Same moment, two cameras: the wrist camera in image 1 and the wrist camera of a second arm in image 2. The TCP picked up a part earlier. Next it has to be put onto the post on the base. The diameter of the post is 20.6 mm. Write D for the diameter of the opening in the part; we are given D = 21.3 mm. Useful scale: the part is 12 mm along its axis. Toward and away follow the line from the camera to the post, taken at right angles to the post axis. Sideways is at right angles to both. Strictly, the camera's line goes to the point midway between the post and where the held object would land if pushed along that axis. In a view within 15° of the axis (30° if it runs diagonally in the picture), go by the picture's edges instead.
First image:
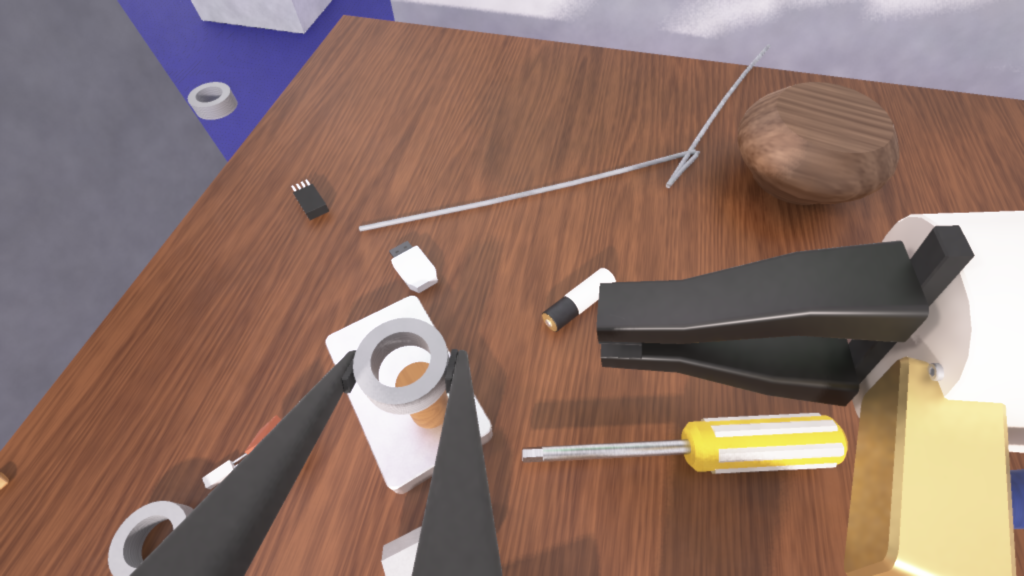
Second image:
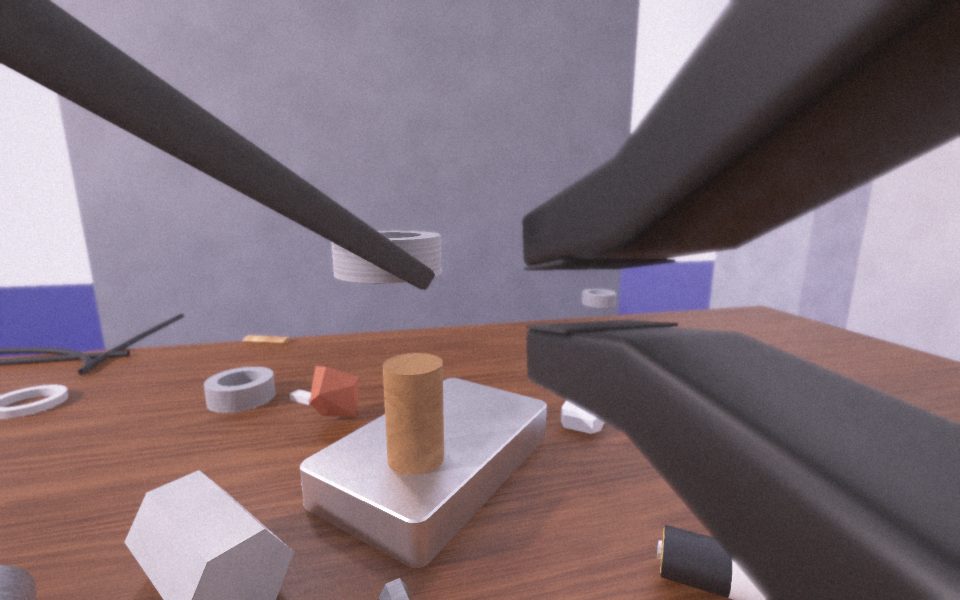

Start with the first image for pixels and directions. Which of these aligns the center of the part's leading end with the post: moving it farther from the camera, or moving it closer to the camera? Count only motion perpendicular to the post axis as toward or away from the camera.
farther

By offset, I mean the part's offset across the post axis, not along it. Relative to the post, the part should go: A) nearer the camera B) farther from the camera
B

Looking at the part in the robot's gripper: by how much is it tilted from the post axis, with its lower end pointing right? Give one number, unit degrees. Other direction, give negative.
0

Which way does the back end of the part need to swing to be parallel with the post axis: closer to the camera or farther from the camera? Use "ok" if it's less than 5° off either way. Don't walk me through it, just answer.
ok
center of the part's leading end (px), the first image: (407,371)
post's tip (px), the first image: (418,382)
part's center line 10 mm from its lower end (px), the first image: (401,361)
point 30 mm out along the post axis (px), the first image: (405,355)
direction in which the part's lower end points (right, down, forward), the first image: [0.00, 0.53, 0.85]
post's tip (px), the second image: (413,363)
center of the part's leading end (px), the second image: (388,273)
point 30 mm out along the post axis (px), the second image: (410,278)
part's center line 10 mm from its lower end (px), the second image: (387,242)
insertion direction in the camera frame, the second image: [0.00, 0.98, 0.22]
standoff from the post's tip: 32.5 mm
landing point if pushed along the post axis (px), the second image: (393,369)
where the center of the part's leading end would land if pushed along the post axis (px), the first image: (421,399)
